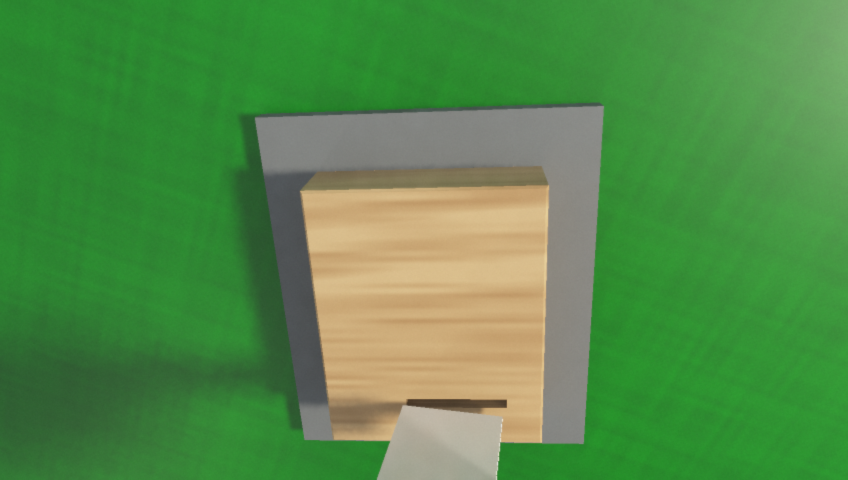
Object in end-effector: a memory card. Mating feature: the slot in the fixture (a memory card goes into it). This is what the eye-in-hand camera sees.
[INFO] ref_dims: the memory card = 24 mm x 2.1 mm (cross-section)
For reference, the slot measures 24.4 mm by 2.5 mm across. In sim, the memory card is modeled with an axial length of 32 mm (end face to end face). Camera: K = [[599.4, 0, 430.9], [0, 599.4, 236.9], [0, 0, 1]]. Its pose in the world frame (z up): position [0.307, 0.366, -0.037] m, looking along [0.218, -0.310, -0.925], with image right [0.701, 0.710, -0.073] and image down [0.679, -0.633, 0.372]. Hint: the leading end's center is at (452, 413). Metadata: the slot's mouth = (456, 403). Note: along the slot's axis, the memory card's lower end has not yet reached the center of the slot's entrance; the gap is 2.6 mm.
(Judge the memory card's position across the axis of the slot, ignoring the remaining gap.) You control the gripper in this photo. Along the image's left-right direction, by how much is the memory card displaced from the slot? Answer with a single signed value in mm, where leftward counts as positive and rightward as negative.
+1 mm
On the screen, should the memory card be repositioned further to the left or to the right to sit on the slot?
It should be repositioned further to the right.
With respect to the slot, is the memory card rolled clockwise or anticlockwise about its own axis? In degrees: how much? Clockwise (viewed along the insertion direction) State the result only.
Clockwise, 3°
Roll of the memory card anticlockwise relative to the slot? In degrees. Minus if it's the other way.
-3
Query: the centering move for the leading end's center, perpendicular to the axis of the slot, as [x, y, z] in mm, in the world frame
[-0.1, 1.4, 0.0]
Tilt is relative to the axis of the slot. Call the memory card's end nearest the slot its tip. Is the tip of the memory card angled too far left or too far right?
Too far right
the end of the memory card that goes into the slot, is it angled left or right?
right
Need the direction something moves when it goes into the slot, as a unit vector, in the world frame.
[0.00, 0.00, -1.00]
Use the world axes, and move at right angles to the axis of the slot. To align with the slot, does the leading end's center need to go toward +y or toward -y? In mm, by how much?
+y, 1 mm
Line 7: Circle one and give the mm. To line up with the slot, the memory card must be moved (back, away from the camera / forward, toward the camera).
Forward, toward the camera, 1 mm
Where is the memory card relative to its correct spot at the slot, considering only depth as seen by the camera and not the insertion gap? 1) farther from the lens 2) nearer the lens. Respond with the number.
1
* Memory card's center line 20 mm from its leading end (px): (438, 475)
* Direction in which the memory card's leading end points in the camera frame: [0.18, -0.37, 0.91]
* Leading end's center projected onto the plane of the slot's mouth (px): (452, 407)
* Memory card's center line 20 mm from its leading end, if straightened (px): (448, 475)
